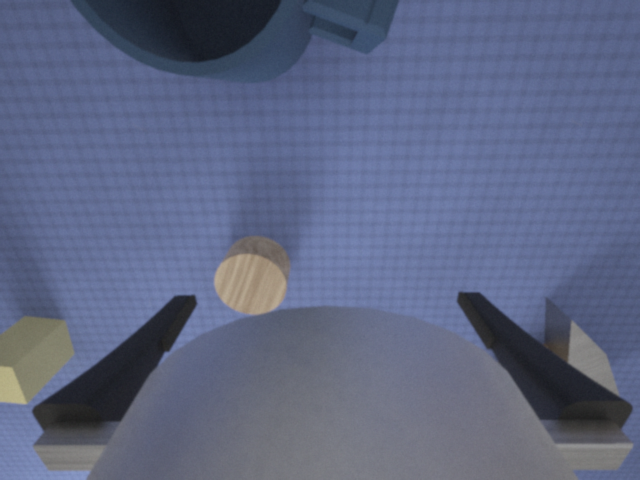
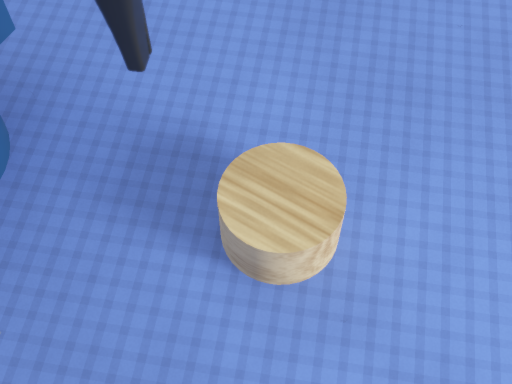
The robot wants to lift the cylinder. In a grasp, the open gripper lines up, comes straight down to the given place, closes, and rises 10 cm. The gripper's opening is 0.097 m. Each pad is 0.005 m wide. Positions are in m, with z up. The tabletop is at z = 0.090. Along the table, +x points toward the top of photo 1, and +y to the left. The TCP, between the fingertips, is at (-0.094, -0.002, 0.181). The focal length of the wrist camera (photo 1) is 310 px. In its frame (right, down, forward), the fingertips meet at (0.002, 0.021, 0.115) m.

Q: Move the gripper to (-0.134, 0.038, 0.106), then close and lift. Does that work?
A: Yes.

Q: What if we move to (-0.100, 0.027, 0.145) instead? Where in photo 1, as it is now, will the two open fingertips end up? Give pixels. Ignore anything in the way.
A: (167, 265) and (365, 262)

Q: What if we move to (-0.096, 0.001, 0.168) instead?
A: (201, 284) and (436, 282)

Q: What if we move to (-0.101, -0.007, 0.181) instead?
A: (212, 314) and (466, 311)

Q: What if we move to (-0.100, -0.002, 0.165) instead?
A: (212, 288) and (440, 286)

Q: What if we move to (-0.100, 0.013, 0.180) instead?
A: (160, 310) and (412, 308)

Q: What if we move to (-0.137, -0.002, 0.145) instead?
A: (234, 325) and (415, 323)

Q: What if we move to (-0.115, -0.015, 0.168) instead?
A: (245, 322) and (467, 320)

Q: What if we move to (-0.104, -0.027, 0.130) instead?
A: (281, 258) and (462, 256)
